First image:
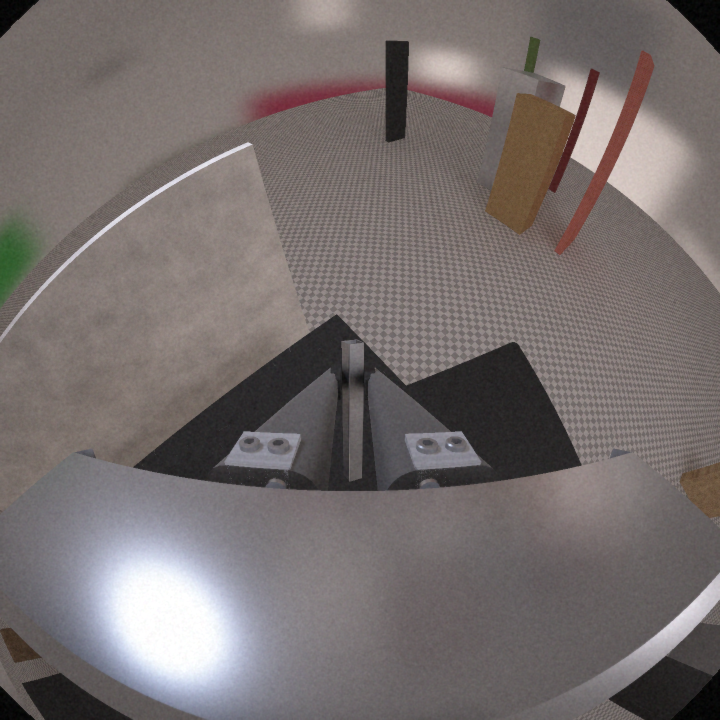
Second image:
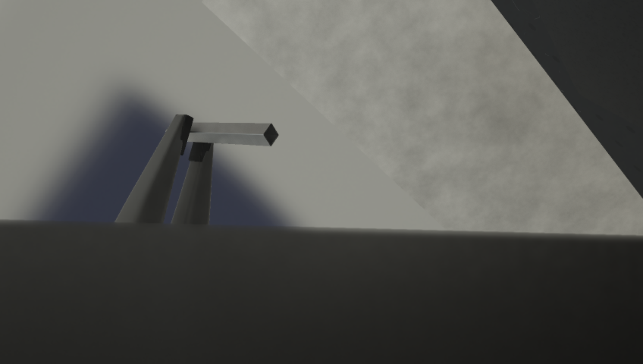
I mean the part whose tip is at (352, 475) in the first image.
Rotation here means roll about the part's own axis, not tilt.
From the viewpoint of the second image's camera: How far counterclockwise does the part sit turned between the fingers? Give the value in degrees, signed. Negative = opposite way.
-26.1

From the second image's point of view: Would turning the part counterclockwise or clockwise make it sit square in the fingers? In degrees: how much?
counterclockwise, 26.1°
